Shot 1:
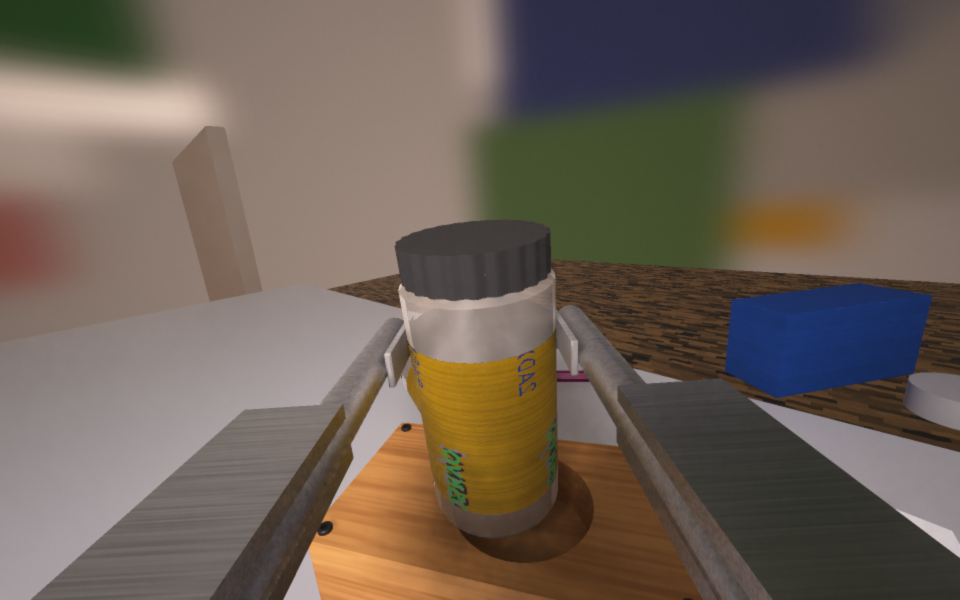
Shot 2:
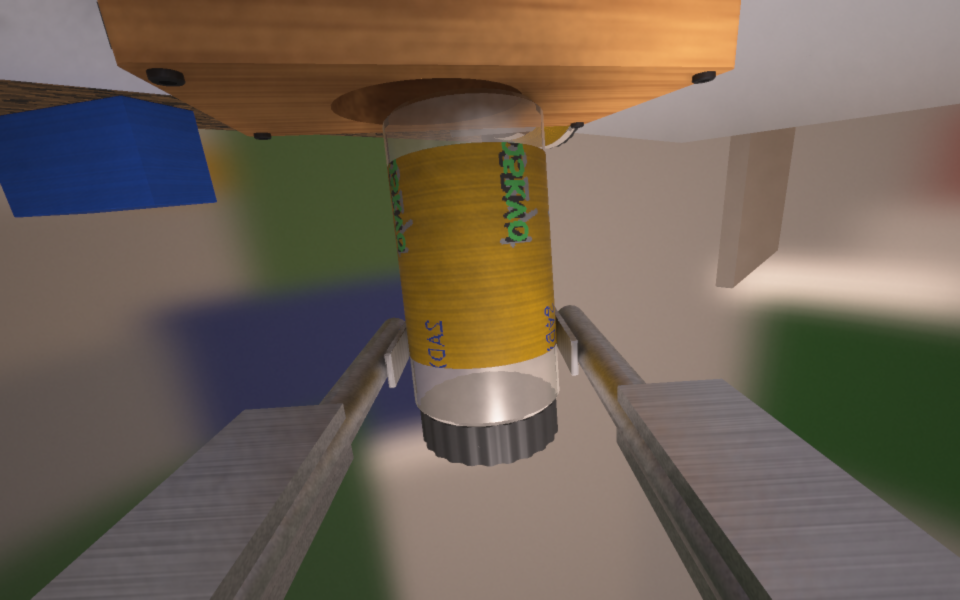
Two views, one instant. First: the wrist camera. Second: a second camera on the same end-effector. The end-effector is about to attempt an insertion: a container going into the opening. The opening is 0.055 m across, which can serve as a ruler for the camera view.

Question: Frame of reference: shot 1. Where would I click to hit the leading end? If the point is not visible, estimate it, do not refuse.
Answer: (496, 482)
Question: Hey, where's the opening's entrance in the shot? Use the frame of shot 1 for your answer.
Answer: (521, 497)
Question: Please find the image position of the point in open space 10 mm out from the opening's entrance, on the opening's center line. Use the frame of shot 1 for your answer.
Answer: (520, 476)
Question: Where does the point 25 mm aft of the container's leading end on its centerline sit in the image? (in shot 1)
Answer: (491, 434)
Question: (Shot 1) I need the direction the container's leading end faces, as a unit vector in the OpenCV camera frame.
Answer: [0.09, 0.92, 0.38]
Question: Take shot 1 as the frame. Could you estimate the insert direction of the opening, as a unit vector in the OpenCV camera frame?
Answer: [0.08, 0.96, 0.25]
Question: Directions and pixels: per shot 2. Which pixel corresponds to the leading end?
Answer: (462, 119)
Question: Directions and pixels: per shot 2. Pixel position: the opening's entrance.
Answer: (429, 107)
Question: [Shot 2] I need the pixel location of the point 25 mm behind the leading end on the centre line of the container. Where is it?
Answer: (470, 201)
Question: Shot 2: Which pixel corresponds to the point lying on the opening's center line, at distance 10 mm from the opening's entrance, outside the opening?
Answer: (433, 143)
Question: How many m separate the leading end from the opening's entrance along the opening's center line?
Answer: 0.0031 m
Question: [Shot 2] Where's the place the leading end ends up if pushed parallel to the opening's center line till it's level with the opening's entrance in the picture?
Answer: (461, 108)
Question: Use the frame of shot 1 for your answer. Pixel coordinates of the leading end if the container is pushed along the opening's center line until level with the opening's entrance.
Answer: (497, 489)
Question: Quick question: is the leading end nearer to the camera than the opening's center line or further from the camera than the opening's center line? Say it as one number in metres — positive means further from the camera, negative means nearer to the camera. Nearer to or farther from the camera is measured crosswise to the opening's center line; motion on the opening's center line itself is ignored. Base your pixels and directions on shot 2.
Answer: 0.0045
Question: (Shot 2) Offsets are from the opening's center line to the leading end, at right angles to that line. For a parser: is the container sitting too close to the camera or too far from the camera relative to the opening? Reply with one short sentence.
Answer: It is too far from the camera.
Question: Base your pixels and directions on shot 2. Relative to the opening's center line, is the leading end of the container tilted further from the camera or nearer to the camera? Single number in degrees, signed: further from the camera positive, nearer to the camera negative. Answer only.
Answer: 7
